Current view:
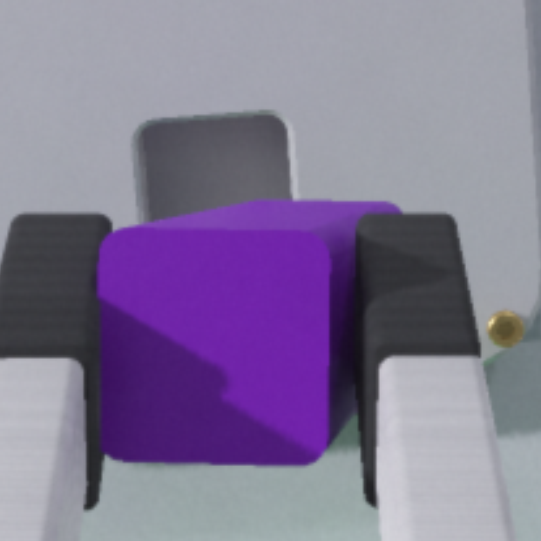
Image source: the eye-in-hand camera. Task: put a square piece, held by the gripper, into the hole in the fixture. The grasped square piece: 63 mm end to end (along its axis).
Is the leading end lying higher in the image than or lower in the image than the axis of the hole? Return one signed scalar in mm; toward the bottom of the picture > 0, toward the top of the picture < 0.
3.9
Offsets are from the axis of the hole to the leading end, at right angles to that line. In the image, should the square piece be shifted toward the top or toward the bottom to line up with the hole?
Toward the top
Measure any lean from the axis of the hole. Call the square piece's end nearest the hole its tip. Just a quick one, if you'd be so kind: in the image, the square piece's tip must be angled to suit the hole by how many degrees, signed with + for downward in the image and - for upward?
-9°
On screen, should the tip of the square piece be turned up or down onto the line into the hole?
up
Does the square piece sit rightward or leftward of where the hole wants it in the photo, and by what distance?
Rightward, 10.8 mm
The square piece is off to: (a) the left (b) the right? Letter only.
b
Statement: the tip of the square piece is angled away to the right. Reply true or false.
true
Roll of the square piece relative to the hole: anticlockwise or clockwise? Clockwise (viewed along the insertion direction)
clockwise
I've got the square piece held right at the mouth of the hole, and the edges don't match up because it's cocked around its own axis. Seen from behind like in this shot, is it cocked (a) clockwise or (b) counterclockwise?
a
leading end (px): (322, 282)
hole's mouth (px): (217, 194)
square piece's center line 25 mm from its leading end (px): (288, 302)
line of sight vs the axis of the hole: 11 degrees
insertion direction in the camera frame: [-0.07, -0.13, 0.99]
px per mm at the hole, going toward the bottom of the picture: 8.7
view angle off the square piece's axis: 8 degrees
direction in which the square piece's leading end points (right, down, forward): [0.09, 0.04, 0.99]
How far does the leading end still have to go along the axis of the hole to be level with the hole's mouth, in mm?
Hard to tell from nearly end-on: roughly 10 to 34 mm. A look from the side would help.
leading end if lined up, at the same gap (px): (214, 246)
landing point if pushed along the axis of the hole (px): (313, 226)
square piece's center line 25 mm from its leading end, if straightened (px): (333, 347)
